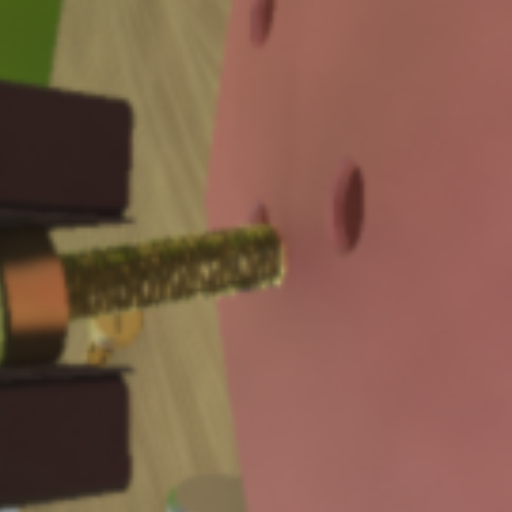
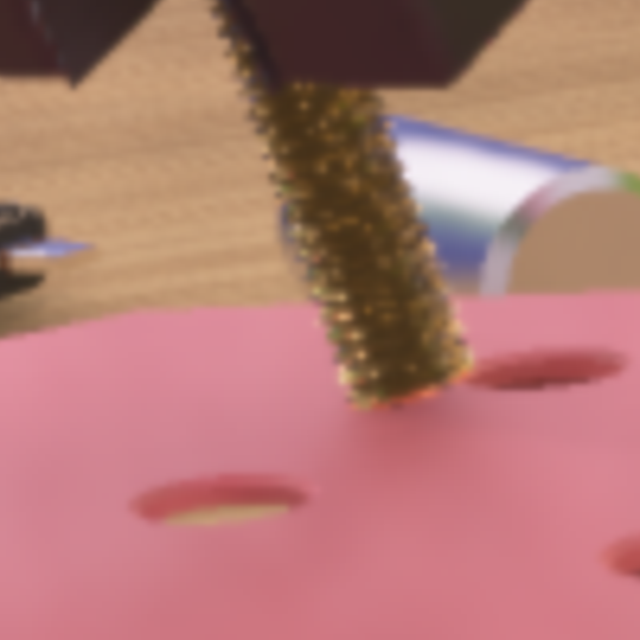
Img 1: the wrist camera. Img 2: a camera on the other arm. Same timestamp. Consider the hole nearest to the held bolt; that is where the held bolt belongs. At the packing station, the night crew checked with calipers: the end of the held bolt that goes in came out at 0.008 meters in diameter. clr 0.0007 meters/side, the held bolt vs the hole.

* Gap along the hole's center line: 1.0 mm
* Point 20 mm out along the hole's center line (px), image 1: [105, 236]
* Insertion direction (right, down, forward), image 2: [0.13, 0.97, 0.20]

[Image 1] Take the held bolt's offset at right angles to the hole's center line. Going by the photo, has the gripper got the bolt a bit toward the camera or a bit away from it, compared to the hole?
A bit toward the camera, 9.4 mm.
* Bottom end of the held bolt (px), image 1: [272, 254]
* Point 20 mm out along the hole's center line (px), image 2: [514, 38]
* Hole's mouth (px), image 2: [543, 368]

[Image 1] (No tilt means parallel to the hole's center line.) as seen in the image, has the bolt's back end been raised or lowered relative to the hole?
it's been lowered.

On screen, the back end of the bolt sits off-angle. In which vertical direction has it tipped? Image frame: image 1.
Down
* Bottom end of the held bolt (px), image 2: [412, 385]
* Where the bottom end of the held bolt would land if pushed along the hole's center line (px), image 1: [279, 254]
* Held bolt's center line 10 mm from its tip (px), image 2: [357, 228]
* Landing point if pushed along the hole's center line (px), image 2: [414, 401]
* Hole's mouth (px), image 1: [257, 240]

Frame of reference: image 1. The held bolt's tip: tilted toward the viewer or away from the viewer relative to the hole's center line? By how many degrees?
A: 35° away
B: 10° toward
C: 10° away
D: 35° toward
C

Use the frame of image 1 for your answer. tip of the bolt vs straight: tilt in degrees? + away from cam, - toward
+10°
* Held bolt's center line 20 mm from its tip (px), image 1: [120, 278]
